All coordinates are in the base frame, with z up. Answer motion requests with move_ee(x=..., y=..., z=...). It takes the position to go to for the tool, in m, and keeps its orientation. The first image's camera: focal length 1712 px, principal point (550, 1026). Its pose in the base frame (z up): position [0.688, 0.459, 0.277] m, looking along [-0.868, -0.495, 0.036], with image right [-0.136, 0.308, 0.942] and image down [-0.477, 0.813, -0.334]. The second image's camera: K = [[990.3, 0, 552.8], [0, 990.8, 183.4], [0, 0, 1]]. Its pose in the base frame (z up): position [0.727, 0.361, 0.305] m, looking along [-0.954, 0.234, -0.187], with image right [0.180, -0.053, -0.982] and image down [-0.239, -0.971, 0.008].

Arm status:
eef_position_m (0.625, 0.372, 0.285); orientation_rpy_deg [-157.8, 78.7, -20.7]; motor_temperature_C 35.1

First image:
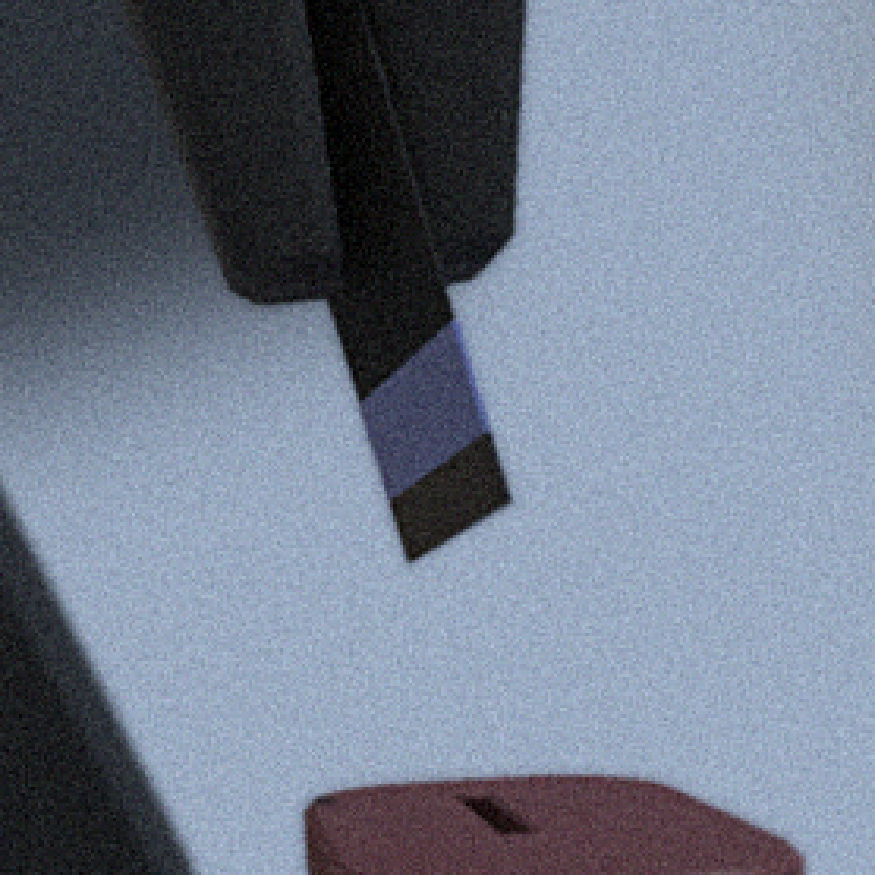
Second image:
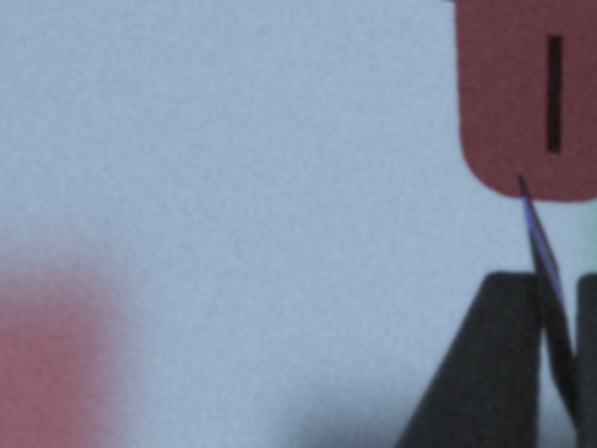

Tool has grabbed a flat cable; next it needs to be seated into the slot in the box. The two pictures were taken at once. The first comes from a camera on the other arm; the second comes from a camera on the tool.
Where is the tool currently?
(0.625, 0.372, 0.285)
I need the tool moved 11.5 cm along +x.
move_ee(x=0.740, y=0.372, z=0.285)
